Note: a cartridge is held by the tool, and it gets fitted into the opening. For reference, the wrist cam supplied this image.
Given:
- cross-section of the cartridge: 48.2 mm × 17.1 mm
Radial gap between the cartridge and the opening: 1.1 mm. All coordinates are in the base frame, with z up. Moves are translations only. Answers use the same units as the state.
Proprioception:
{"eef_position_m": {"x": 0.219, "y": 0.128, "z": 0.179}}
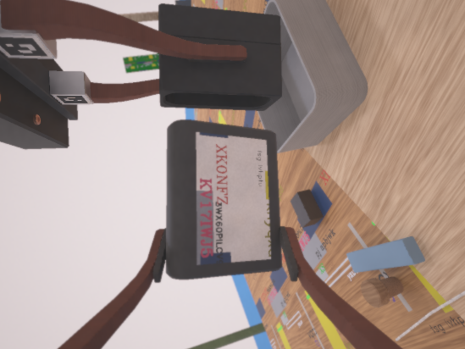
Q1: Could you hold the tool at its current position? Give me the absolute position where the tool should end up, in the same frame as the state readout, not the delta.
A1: {"x": 0.219, "y": 0.128, "z": 0.179}
